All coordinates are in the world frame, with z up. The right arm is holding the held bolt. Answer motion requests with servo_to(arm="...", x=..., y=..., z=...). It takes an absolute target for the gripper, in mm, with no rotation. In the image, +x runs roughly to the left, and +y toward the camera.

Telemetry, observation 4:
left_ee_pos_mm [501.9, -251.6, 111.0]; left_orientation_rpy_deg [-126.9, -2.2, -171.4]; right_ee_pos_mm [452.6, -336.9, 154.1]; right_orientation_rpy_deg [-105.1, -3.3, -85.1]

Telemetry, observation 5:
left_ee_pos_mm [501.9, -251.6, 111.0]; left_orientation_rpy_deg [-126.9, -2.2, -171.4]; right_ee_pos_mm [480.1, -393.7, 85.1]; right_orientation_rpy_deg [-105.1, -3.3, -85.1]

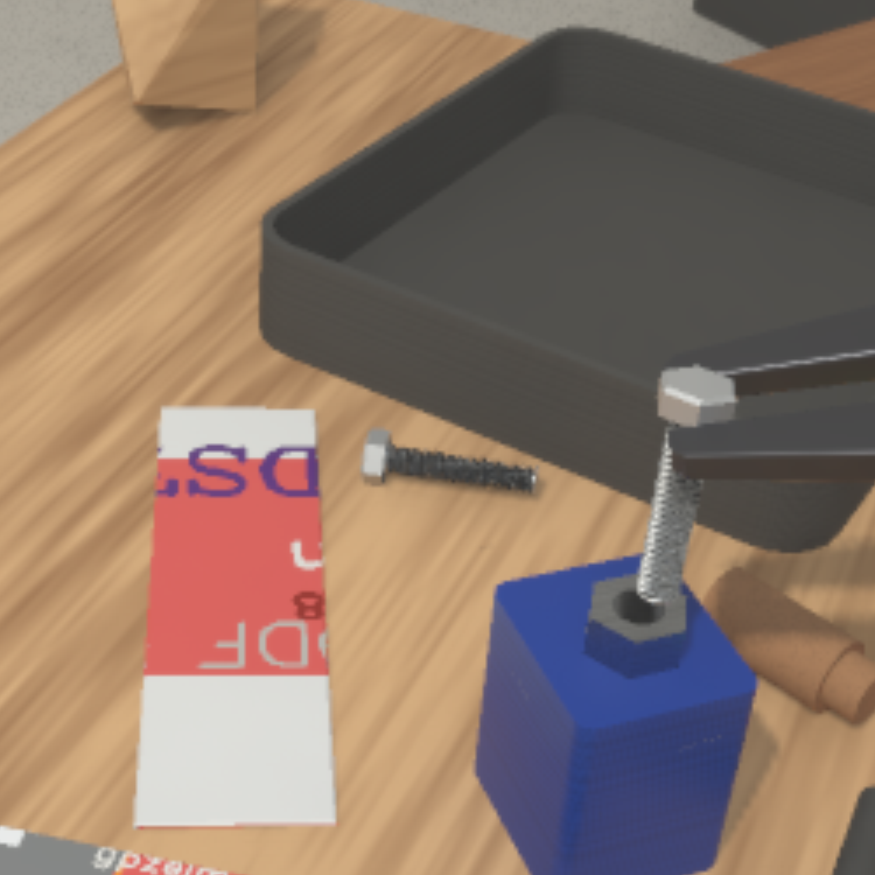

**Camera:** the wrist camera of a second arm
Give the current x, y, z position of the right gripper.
[480.1, -393.7, 85.1]
